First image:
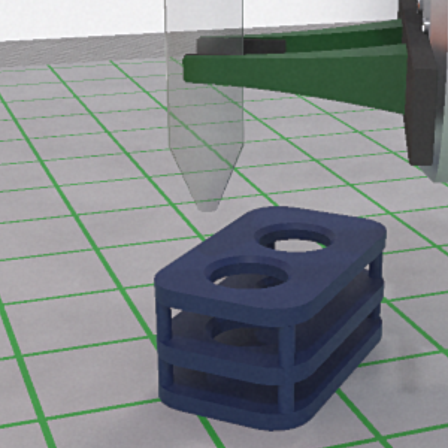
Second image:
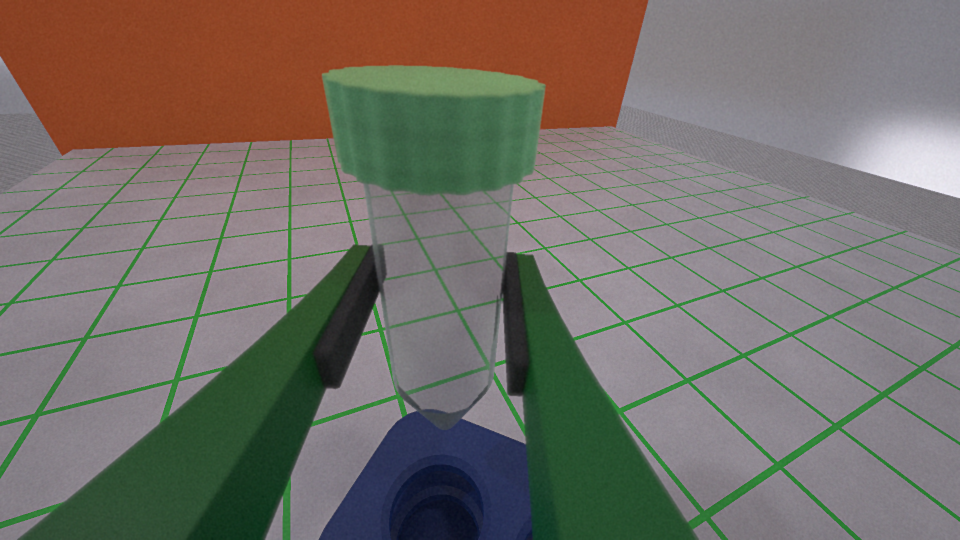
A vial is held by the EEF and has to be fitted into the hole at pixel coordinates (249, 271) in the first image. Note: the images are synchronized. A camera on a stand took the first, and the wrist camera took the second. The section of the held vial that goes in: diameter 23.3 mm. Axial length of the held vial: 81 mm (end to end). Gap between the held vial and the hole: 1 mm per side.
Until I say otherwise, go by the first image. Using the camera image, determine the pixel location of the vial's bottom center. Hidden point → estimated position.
x=207, y=209
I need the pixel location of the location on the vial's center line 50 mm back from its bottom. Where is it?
x=204, y=50
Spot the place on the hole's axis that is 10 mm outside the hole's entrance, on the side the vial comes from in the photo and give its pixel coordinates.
x=249, y=242
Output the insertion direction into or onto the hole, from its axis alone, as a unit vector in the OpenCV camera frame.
[-0.01, 0.92, 0.39]
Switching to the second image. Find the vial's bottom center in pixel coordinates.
x=445, y=419
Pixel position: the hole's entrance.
x=437, y=509
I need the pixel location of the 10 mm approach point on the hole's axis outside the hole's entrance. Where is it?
x=436, y=492
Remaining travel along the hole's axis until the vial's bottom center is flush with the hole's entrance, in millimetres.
20.4 mm
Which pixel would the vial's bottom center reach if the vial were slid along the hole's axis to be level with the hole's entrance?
x=445, y=459
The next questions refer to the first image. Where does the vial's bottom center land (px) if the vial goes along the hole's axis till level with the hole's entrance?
x=208, y=269
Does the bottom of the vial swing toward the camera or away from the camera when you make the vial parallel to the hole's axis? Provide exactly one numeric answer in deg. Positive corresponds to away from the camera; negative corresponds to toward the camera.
0
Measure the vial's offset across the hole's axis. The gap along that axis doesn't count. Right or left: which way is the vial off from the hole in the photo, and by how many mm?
Left, 13.0 mm
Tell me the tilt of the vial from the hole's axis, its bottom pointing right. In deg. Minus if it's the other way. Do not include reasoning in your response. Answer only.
0
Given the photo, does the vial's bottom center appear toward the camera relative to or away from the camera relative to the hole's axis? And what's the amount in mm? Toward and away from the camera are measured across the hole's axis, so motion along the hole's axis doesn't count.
away, 2.5 mm
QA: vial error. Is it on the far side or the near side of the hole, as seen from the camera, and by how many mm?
Far side, 2.5 mm
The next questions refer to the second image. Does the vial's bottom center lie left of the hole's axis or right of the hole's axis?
right
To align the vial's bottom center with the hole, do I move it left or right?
left
